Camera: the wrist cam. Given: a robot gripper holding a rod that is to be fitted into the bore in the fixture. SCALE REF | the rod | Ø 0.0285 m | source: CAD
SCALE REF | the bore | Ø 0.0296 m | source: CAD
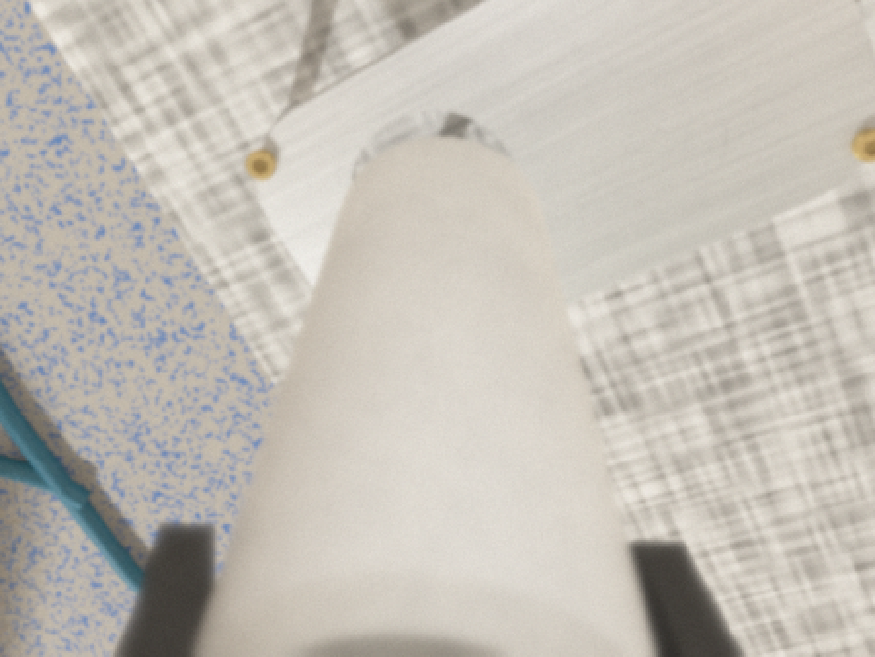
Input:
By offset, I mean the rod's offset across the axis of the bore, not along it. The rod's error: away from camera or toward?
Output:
Toward the camera.
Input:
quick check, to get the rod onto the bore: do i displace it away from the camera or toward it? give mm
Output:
away from the camera, 5.9 mm
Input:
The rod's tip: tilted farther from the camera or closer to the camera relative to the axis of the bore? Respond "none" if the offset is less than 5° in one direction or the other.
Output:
none
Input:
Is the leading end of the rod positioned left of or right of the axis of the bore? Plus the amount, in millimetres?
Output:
Right, 1.4 mm
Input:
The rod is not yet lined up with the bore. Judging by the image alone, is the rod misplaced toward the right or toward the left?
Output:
Toward the right
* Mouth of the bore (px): (434, 192)
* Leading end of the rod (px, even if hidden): (440, 227)
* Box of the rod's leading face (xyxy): [354, 146, 527, 301]
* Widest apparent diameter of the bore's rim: 168 px
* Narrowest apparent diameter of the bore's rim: 154 px
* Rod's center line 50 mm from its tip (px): (430, 491)
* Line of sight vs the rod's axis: 26°
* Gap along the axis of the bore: 26.6 mm
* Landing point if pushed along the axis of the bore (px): (444, 161)
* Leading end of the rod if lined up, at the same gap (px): (427, 263)
